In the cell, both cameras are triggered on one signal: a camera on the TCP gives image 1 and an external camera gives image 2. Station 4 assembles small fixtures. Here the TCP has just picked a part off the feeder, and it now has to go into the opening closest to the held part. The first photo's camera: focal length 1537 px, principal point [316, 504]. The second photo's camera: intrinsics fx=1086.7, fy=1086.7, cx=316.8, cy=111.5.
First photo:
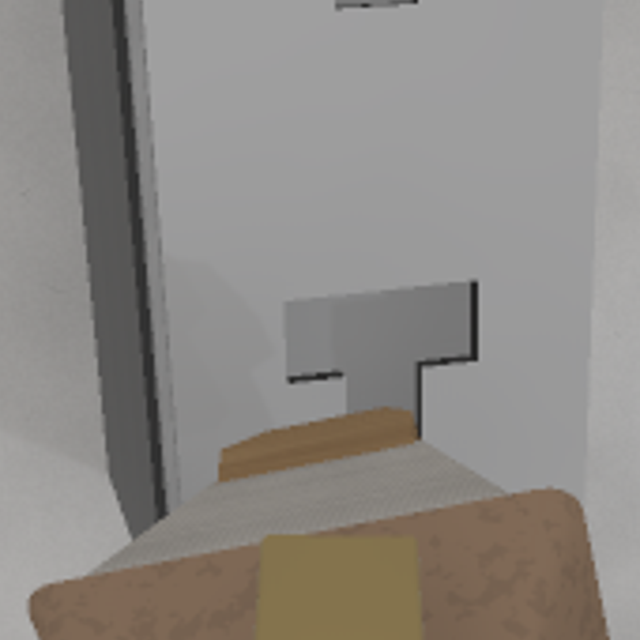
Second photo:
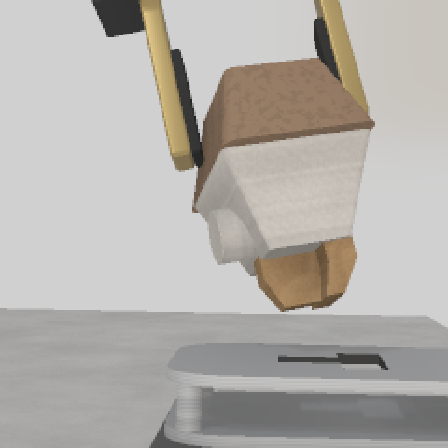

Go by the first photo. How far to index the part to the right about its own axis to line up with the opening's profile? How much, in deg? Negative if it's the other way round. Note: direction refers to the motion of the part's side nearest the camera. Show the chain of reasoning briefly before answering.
Across its tip, its midline runs from [282, 478] to [398, 454]
Matched to the opening, that would run from [279, 466] to [399, 466]
So it's rolled about 14° to the left
Final answer: 14
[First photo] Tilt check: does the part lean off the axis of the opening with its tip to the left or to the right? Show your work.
Tip at [339, 466]
10 mm back along its center line: [339, 523]
If it were straight, that would be at [364, 501]
The difference has a component of 23.7 px to the left
At about 9.17 px/mm, that's 23.7 / 9.17 = 2.6 mm
Its rear end leans asin(2.6 / 10) = 15° that way, so its tip points to the right
Final answer: right
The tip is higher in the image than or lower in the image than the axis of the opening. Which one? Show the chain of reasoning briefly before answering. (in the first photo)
Tip at [339, 466], opening at [384, 386]
Gap along the axis ≈ 11.2 mm
Pushed straight in, it lands at [314, 432]
Its miss has a component of 39.1 px toward the bottom of the picture
Scale that way ≈ 8.02 px/mm
Offset = 39.1 / 8.02 = 4.9 mm
Final answer: lower
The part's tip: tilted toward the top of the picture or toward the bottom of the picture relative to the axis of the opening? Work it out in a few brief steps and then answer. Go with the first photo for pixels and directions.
Tip at [339, 466]
10 mm back along its center line: [339, 523]
If it were straight, that would be at [364, 501]
The difference has a component of 22.7 px toward the bottom of the picture
At about 8.67 px/mm, that's 22.7 / 8.67 = 2.6 mm
Its rear end leans asin(2.6 / 10) = 15° that way, so its tip points toward the top of the picture
Final answer: up
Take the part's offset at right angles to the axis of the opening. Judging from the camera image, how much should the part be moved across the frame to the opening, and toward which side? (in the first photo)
8.5 mm toward the right
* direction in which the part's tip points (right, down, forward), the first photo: [0.01, -0.62, 0.78]
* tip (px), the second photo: [310, 304]
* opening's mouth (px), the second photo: [330, 360]
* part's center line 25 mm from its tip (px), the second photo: [286, 202]
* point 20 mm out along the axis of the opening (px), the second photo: [333, 268]
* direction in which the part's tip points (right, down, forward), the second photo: [0.23, 0.91, -0.34]
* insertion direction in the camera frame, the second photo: [-0.03, 1.00, -0.09]
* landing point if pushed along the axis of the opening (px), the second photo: [309, 354]
